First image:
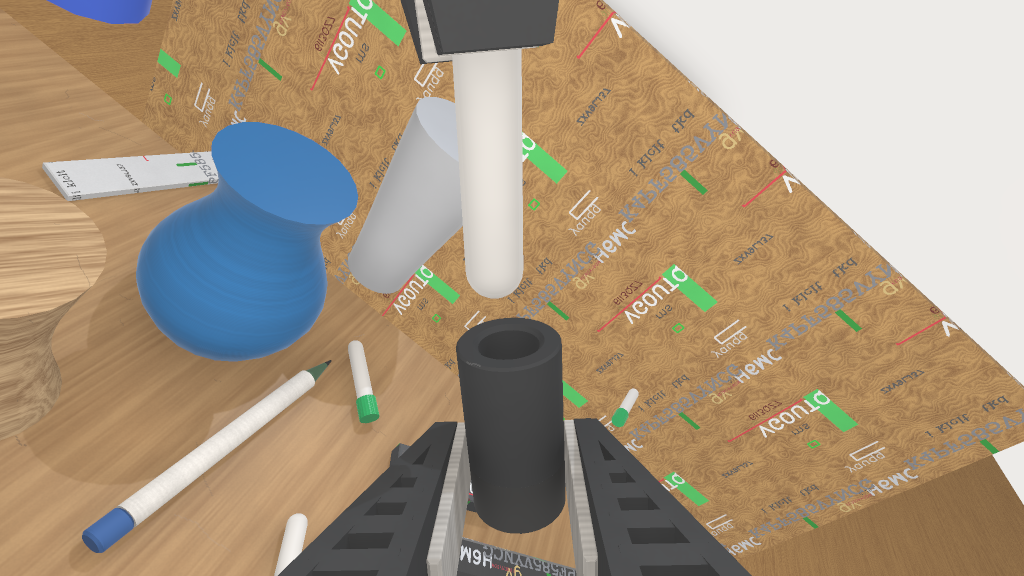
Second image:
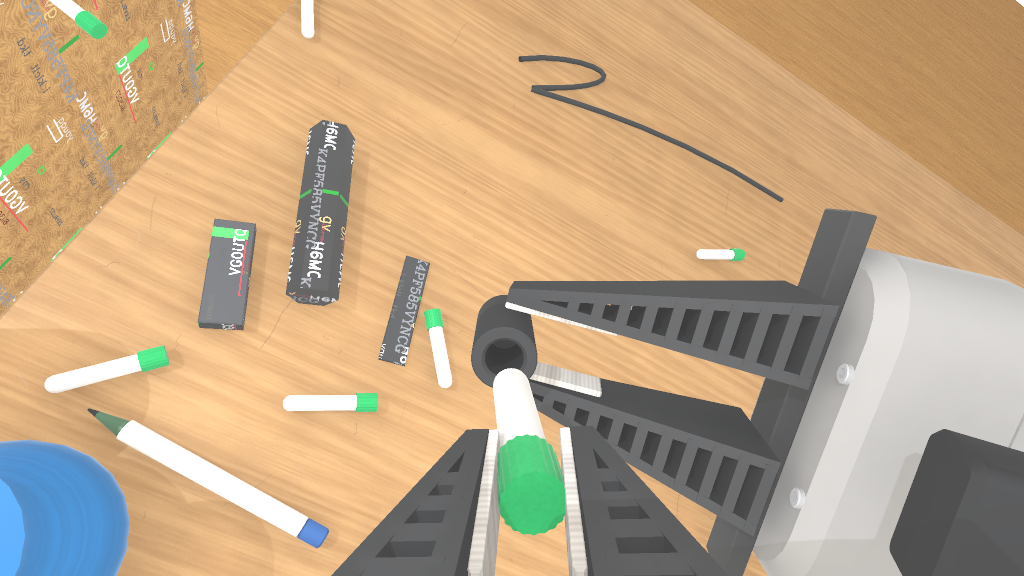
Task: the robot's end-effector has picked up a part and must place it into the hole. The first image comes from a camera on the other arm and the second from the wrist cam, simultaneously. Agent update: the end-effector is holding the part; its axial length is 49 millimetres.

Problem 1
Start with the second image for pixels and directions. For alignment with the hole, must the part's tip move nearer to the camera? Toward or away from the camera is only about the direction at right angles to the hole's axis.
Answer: yes
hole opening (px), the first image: (508, 340)
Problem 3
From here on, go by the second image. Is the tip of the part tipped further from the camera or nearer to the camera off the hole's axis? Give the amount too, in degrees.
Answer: further, 1.7 degrees
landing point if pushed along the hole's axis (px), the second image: (509, 365)
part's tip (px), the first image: (495, 294)
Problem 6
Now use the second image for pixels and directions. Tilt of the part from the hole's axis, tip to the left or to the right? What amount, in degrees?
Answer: left, 3.7 degrees
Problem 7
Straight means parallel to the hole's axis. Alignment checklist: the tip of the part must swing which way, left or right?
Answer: right
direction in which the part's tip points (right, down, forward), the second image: [-0.08, -0.21, 0.98]
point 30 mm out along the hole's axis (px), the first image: (494, 149)
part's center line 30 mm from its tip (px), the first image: (487, 81)
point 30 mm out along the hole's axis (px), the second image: (504, 414)
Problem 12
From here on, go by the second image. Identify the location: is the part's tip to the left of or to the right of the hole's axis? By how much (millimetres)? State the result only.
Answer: right, 1.3 mm
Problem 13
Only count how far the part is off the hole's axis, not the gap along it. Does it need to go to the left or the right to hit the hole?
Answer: left
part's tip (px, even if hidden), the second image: (509, 380)
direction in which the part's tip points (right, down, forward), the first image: [0.02, 0.89, 0.46]
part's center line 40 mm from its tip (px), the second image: (527, 471)
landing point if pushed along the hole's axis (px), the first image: (499, 346)
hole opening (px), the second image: (504, 359)
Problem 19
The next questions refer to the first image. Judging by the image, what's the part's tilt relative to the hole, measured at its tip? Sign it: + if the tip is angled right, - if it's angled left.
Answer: -2.3°
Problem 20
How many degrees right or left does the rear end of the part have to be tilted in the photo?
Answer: 2.3° left.
